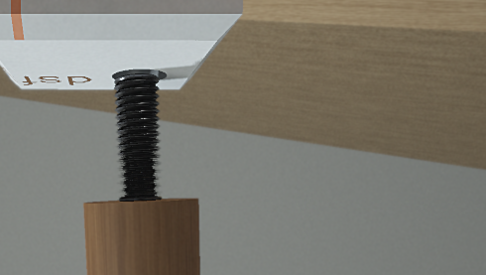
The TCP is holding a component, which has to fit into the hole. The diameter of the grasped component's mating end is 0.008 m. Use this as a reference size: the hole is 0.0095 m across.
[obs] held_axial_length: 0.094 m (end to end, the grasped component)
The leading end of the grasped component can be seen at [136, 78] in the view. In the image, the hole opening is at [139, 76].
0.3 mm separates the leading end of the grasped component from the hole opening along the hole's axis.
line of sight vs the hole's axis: 76 deg
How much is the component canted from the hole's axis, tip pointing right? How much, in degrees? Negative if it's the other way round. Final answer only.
-3
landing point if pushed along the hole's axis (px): [136, 76]
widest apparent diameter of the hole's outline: 55 px
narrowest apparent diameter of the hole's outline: 14 px
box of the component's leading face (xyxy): [114, 73, 158, 84]
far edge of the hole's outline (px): [139, 82]
